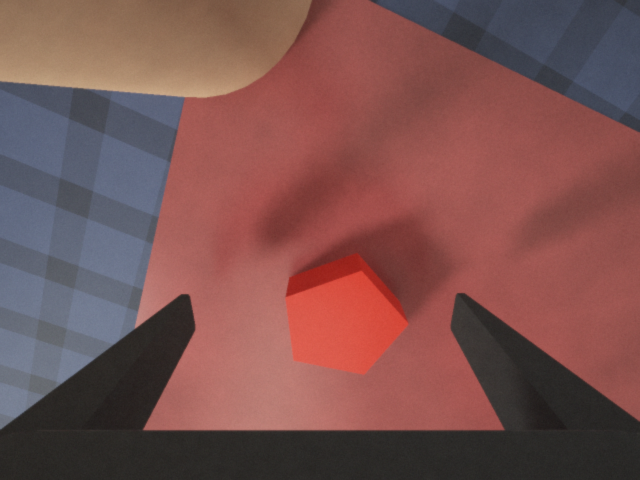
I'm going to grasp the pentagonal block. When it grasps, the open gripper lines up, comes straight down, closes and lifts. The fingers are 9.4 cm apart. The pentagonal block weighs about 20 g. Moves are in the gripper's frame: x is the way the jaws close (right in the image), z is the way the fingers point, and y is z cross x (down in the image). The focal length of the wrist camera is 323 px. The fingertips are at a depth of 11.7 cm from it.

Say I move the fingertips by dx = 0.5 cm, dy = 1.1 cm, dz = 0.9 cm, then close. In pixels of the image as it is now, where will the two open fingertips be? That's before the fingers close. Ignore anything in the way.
(218, 321) and (454, 320)

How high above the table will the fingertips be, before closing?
0.9 cm

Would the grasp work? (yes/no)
yes

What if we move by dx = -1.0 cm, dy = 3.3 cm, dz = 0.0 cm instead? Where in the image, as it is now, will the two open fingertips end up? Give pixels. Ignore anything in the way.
(181, 379) and (416, 379)

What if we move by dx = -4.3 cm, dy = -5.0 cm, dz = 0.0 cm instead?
(28, 173) and (335, 171)

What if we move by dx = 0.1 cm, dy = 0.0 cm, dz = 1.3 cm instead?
(206, 292) and (442, 291)
